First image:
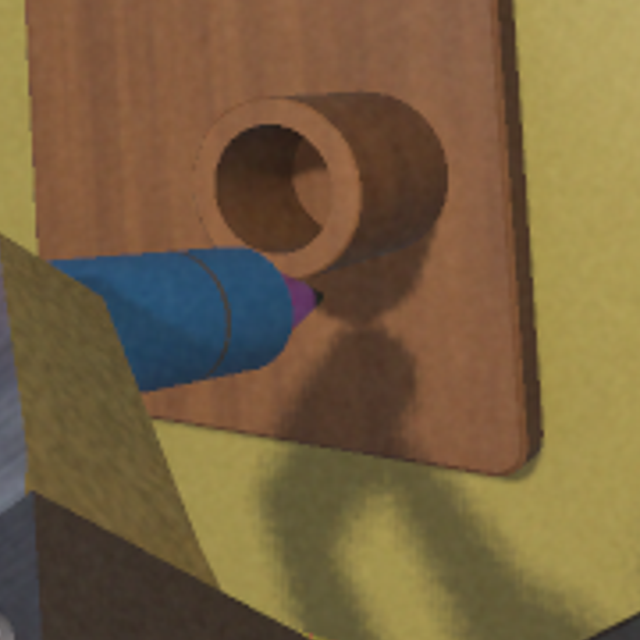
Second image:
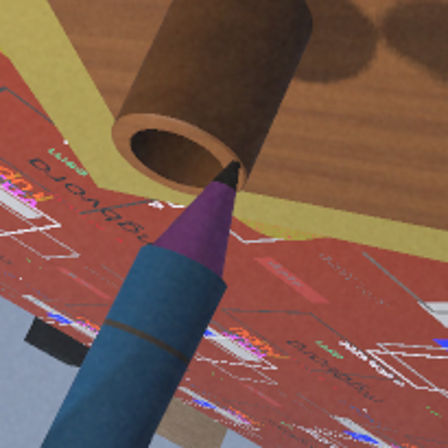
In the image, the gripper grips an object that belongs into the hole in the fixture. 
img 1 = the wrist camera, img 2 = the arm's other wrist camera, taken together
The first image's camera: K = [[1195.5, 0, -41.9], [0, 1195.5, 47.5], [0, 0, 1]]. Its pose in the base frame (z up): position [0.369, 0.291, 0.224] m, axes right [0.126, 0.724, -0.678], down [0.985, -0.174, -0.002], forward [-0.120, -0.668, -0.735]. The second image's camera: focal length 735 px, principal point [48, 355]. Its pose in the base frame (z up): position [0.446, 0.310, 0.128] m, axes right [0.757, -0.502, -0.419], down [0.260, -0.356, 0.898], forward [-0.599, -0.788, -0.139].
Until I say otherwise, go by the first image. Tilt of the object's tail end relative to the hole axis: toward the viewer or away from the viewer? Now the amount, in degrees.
Away, 2 degrees
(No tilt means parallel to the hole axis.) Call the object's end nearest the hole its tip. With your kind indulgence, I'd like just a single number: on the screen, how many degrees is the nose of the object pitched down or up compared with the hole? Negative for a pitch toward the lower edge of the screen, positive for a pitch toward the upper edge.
-5°
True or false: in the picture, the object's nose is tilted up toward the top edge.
False
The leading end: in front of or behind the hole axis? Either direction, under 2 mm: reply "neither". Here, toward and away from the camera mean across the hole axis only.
In front
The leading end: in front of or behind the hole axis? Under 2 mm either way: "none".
In front
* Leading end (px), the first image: [318, 296]
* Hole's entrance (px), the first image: [271, 189]
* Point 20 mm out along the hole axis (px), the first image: [197, 201]
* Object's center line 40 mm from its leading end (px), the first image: [138, 322]
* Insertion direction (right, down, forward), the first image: [0.68, 0.00, 0.73]
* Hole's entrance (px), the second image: [176, 159]
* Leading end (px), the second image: [236, 162]
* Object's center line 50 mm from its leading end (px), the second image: [99, 436]
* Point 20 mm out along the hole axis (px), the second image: [132, 256]
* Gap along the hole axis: 0.3 cm
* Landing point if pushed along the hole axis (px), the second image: [242, 148]
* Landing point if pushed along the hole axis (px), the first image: [327, 293]
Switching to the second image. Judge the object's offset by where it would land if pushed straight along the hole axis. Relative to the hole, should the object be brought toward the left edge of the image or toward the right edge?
It should be brought toward the left edge.
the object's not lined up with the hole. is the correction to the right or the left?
to the left
